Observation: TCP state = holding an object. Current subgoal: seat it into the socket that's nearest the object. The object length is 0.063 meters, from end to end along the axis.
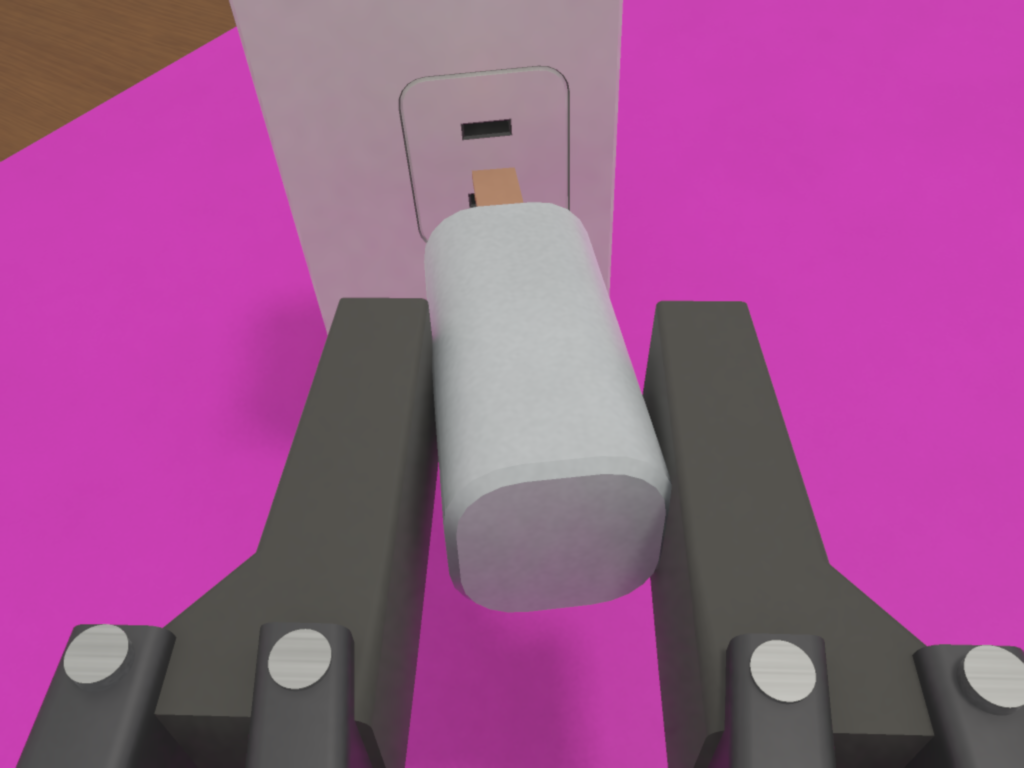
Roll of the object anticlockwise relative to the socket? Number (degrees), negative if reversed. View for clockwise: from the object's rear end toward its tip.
-2
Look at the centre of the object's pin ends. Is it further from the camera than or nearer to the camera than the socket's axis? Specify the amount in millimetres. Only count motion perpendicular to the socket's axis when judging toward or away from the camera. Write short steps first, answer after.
Tip at (494, 210), socket at (489, 165)
Gap along the axis ≈ 9.7 mm
Pushed straight in, it lands at (489, 173)
Its miss has a component of 8.3 px further from the camera
Scale that way ≈ 5.4 px/mm
Offset = 8.3 / 5.4 = 1.5 mm
So: further, 1.5 mm
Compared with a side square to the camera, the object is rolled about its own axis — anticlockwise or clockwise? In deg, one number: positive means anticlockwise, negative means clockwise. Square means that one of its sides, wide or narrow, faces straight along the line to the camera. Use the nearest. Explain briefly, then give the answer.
Across its tip, its midline runs from (474, 212) to (515, 208)
Square to the camera, that would run from (474, 214) to (515, 206)
So it's rolled about 8° clockwise
So: -8
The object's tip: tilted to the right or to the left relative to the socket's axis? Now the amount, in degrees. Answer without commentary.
left, 2°
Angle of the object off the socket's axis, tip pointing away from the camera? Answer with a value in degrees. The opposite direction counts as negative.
6
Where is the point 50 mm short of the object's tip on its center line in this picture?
(541, 448)
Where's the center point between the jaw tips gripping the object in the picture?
(540, 371)
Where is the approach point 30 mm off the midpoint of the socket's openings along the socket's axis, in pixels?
(506, 292)
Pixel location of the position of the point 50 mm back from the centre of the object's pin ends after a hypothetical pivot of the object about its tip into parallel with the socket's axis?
(530, 479)
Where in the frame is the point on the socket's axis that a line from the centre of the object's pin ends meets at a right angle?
(494, 202)
